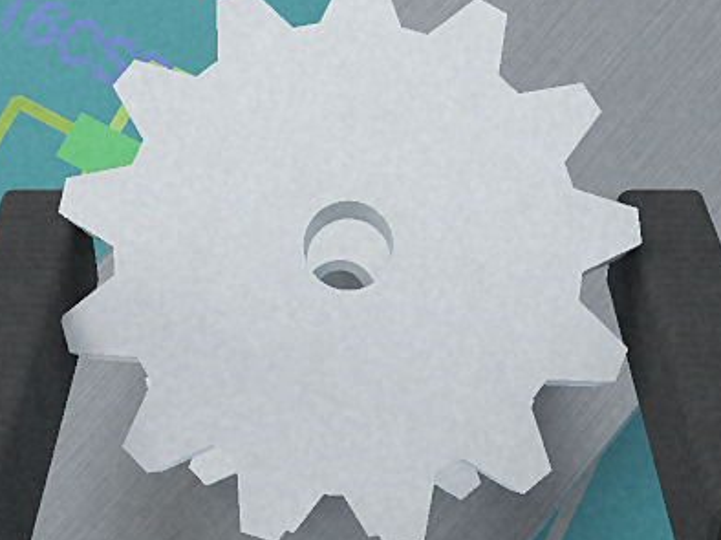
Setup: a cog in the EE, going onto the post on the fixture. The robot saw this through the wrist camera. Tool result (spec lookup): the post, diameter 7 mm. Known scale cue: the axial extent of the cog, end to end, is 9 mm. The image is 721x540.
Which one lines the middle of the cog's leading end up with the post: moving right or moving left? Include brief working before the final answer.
Lower end at [348, 260], post at [339, 295]
Gap along the axis ≈ 6.3 mm
Pushed straight on, it lands at [348, 269]
Its miss has a component of 9.1 px right
Scale that way ≈ 10.78 px/mm
Offset = 9.1 / 10.78 = 0.8 mm
=> left
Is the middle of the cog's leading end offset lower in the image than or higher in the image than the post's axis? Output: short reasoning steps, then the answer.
Lower end at [348, 260], post at [339, 295]
Gap along the axis ≈ 6.3 mm
Pushed straight on, it lands at [348, 269]
Its miss has a component of 26.5 px up in the image
Scale that way ≈ 10.77 px/mm
Offset = 26.5 / 10.77 = 2.5 mm
=> higher
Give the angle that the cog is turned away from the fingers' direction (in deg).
45°
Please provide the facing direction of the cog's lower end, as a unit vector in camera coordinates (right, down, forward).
[0.00, 0.22, 0.97]
